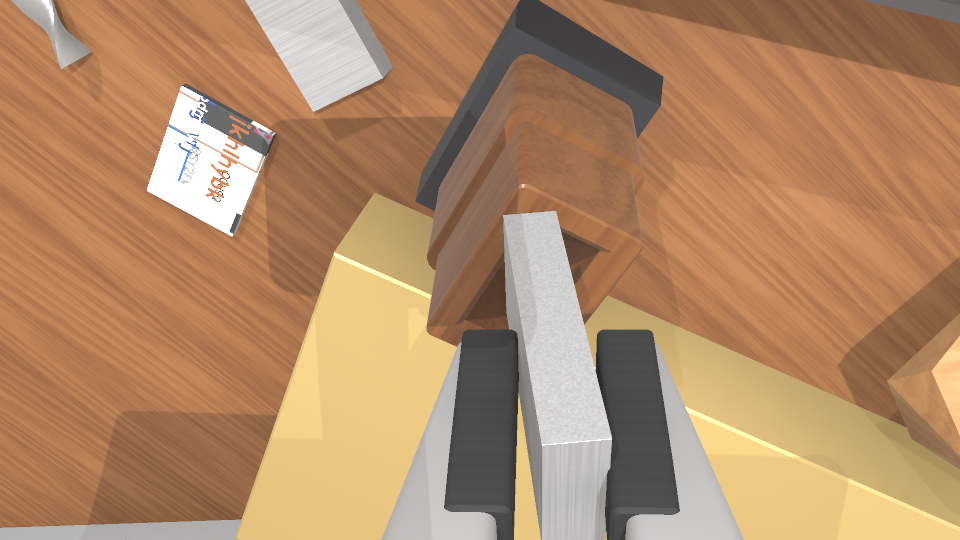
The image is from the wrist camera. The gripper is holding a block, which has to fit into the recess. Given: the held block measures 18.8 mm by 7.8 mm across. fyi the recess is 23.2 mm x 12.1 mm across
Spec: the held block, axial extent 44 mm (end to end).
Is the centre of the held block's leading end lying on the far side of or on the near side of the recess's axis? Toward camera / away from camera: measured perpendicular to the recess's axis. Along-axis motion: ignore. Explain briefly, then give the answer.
Tip at x=530, y=263, recess at x=530, y=290
Gap along the axis ≈ 3.7 mm
Pushed straight in, it lands at x=530, y=249
Its miss has a component of 41.2 px to the near side
Scale that way ≈ 5.15 px/mm
Offset = 41.2 / 5.15 = 8.0 mm
Answer: near side
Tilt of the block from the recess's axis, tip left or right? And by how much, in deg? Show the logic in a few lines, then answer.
Tip at x=530, y=263
30 mm back along its center line: x=558, y=406
If it were straight, that would be at x=527, y=397
The difference has a component of 30.8 px right
At about 7.86 px/mm, that's 30.8 / 7.86 = 3.9 mm
Its back end leans asin(3.9 / 30) = 7° that way, so its tip points left
Answer: 7° left
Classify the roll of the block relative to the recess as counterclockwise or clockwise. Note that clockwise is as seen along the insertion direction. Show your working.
Across its tip, its midline runs from x=504, y=265 to x=555, y=260
Matched to the recess, that would run from x=507, y=254 to x=551, y=271
So it's rolled about 30° counterclockwise
Answer: counterclockwise
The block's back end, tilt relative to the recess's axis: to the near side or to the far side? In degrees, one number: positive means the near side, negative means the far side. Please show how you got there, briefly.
Tip at x=530, y=263
30 mm back along its center line: x=558, y=406
If it were straight, that would be at x=527, y=397
The difference has a component of 10.8 px to the far side
At about 5.78 px/mm, that's 10.8 / 5.78 = 1.9 mm
Its back end leans asin(1.9 / 30) = 4° that way, so its tip points to the near side
Answer: -4
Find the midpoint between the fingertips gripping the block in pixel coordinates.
x=557, y=354
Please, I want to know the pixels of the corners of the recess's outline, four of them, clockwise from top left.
x=533, y=222, x=600, y=255, x=527, y=353, x=464, y=324
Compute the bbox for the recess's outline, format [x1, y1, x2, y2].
[464, 222, 600, 353]
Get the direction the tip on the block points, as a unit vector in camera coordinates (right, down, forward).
[-0.08, -0.62, 0.78]
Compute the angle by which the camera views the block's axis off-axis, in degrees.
39
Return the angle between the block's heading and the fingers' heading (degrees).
8
